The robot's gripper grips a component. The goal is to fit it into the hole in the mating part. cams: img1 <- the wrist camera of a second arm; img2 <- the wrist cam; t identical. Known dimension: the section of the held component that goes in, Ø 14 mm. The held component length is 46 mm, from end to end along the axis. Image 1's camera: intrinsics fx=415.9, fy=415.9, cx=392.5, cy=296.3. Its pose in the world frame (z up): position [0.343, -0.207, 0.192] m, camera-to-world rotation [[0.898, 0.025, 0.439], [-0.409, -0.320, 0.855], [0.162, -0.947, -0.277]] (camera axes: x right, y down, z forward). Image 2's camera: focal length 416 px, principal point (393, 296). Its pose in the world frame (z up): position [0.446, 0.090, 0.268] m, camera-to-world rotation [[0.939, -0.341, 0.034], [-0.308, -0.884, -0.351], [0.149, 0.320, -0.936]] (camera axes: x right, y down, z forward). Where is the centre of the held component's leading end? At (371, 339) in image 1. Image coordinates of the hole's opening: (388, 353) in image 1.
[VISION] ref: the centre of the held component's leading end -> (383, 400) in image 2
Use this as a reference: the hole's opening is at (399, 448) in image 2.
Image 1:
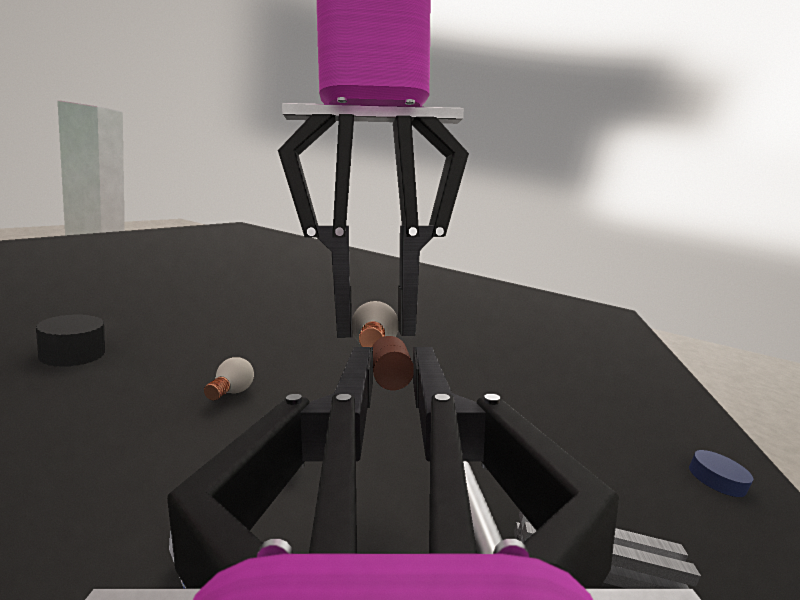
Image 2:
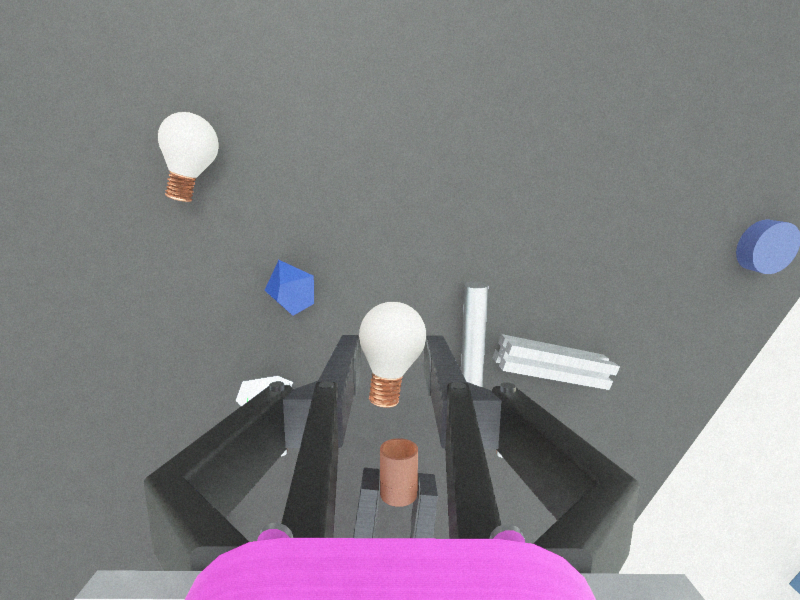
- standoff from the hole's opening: 24.3 mm
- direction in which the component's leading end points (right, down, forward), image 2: [-0.13, 0.97, 0.22]
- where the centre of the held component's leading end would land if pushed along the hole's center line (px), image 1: (374, 354)
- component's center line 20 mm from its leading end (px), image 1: (373, 329)

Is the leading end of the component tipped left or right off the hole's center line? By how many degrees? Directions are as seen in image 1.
left, 7 degrees

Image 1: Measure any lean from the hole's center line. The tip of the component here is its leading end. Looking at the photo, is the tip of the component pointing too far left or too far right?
It's pointing too far left.
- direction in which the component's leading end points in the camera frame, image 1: [-0.02, 0.19, -0.98]

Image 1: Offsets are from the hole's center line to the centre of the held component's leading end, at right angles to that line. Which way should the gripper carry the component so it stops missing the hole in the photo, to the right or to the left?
It should carry it to the right.
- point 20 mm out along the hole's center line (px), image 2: (399, 409)
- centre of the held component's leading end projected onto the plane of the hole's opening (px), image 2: (383, 448)
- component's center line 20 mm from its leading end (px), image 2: (389, 359)

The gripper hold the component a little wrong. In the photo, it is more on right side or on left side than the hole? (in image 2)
Left side
